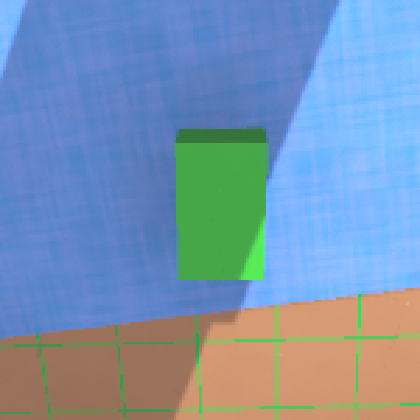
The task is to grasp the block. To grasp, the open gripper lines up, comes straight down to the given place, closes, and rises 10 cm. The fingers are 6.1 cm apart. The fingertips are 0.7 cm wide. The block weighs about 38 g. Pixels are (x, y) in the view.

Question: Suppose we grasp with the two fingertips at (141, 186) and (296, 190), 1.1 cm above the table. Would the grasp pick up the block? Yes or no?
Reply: Yes
